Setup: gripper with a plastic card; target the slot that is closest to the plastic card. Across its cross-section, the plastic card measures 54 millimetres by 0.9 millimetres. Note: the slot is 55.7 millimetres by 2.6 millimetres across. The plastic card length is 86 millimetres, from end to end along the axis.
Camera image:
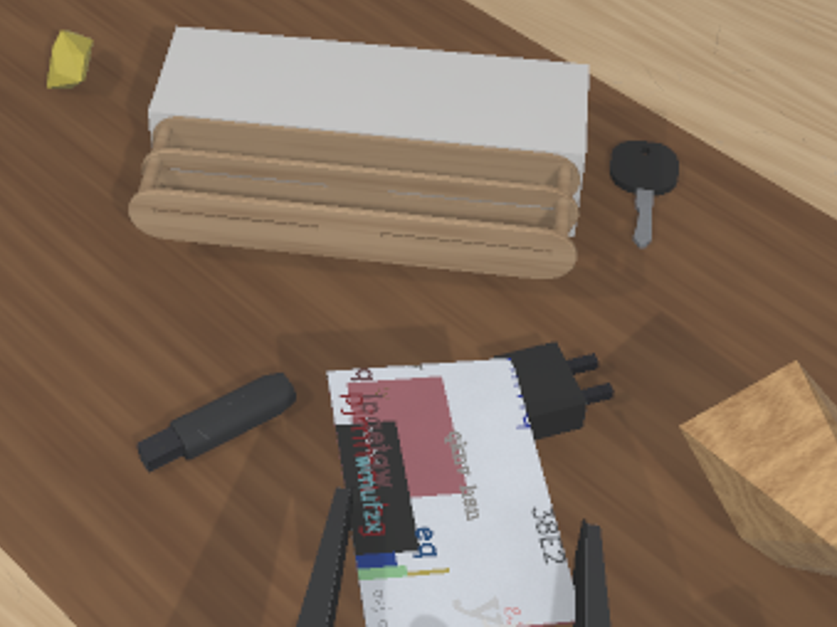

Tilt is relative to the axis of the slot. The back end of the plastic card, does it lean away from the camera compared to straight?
No
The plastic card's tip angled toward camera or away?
away
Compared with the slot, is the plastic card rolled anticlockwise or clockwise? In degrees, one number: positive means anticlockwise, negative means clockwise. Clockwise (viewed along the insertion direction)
-2
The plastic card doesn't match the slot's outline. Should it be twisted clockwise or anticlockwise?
anticlockwise
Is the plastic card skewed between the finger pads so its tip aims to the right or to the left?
Left
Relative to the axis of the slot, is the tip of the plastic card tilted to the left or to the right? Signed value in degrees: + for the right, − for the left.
-15
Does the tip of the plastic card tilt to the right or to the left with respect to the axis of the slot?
Left
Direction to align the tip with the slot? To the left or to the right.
Right
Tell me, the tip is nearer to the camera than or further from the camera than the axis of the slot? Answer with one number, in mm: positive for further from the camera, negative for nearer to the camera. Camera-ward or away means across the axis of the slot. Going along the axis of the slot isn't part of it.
-17
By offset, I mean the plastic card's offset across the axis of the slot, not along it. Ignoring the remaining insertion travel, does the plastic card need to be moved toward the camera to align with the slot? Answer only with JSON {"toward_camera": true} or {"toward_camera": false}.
{"toward_camera": false}
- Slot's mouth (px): (465, 244)
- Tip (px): (419, 365)
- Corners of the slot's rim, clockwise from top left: (380, 232), (552, 250), (551, 256), (380, 238)
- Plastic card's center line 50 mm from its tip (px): (450, 510)
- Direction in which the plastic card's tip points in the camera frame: [-0.12, -0.61, 0.79]
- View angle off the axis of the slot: 48 deg
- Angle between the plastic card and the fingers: 15 deg
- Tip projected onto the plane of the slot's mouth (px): (440, 205)
